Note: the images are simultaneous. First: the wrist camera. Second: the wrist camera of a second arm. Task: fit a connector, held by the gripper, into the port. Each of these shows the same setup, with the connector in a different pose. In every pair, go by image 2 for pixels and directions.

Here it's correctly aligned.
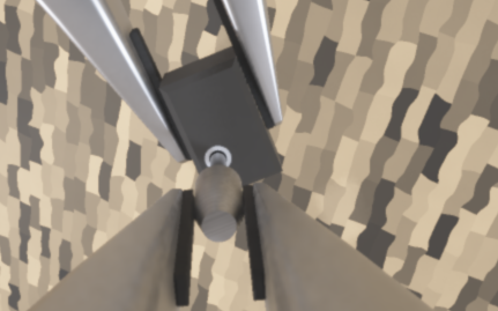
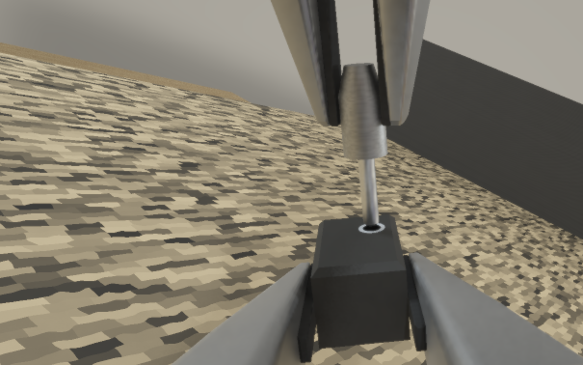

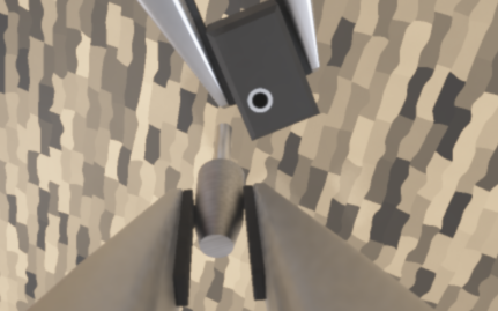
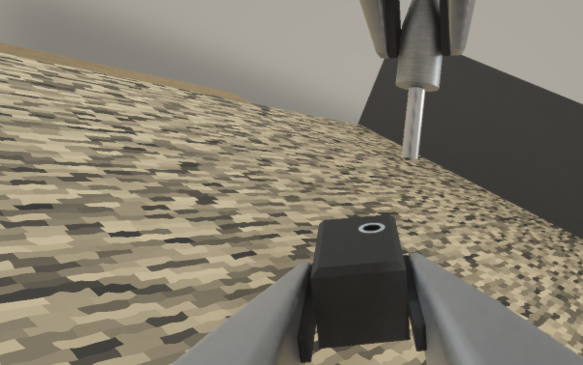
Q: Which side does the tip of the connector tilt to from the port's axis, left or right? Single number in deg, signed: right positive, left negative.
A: -10
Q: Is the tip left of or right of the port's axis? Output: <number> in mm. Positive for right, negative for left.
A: 10.3
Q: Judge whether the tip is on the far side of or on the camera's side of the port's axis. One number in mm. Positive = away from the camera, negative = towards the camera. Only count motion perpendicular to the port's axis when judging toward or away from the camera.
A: -0.6
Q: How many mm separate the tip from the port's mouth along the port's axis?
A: 16.8 mm

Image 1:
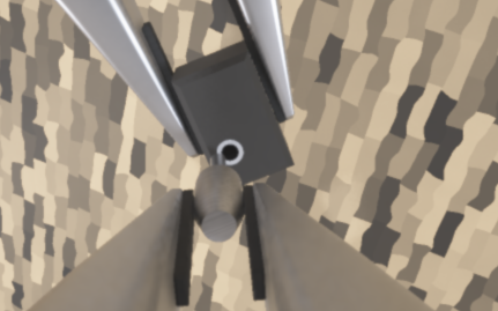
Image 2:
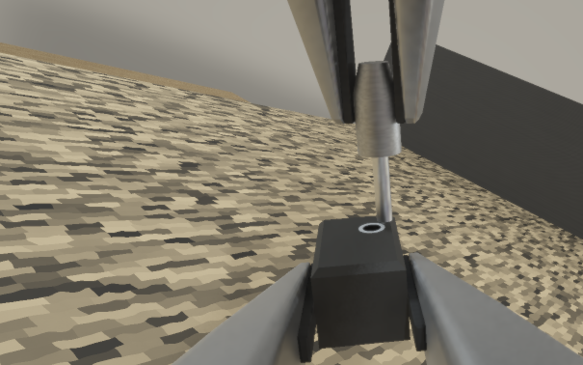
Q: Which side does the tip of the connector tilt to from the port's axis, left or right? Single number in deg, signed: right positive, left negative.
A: 0
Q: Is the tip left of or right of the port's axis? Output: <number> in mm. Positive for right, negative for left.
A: 3.4
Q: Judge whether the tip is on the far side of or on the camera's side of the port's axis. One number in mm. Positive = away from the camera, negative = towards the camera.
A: 0.3
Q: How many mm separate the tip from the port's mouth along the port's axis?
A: 1.3 mm

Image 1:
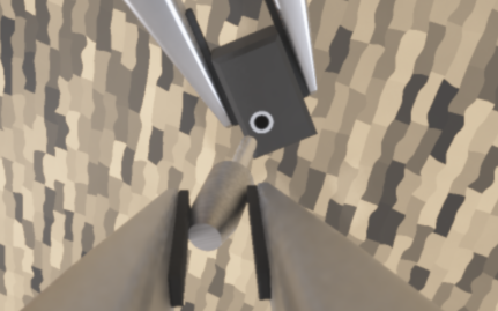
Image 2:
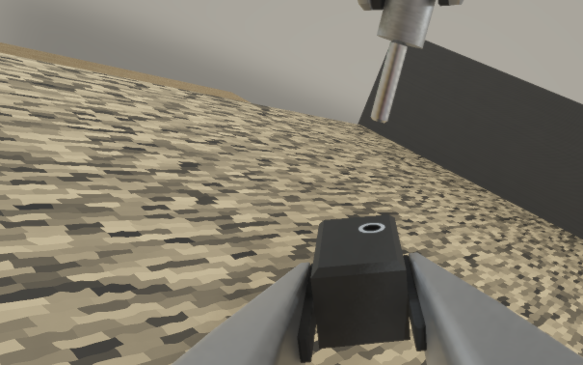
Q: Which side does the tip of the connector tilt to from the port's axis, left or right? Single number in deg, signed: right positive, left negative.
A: -19
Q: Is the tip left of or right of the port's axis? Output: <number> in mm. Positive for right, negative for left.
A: 3.5
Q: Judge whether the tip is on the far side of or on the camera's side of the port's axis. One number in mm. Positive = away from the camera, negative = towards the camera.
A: -4.7
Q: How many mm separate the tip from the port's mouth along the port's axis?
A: 27.7 mm

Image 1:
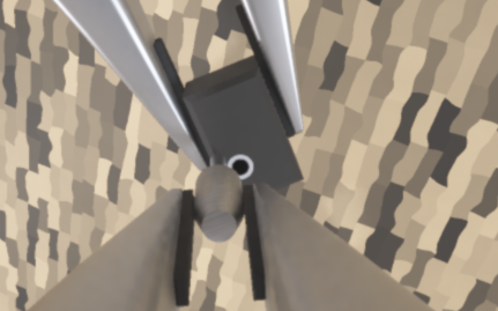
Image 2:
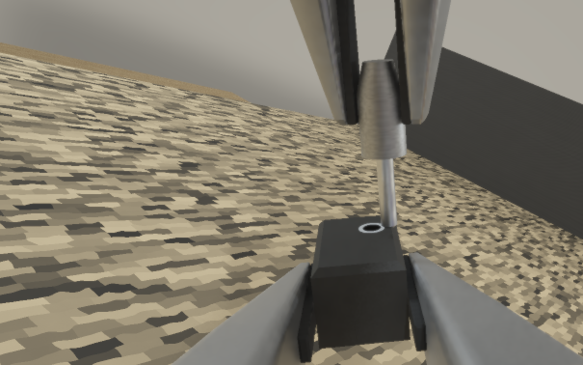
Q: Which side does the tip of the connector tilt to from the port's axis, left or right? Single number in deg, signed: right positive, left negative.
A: 0
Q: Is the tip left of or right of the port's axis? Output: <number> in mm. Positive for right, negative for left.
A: 4.4
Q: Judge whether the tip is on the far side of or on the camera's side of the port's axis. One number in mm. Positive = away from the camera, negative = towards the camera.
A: -4.6
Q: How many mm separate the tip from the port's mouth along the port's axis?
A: 1.9 mm

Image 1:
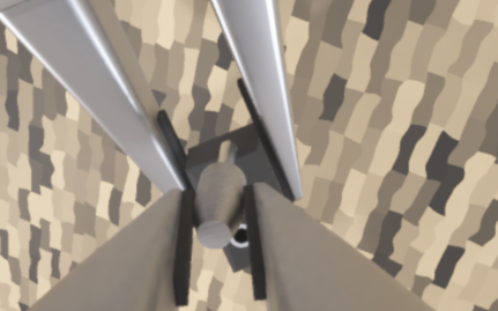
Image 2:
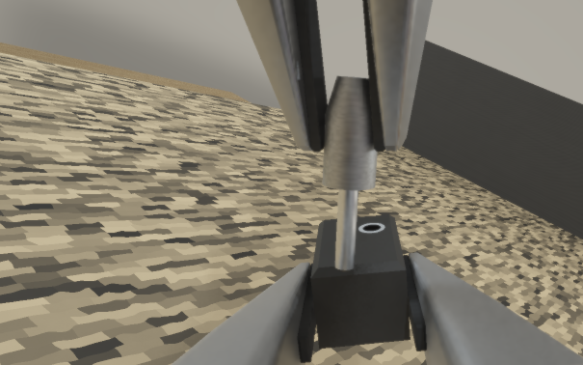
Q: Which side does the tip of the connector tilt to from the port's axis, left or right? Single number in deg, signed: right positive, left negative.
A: -8
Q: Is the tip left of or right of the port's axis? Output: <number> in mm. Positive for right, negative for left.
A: -7.0
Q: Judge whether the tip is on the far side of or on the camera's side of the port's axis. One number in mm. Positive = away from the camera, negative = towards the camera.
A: -24.4
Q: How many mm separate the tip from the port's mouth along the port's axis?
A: 1.0 mm
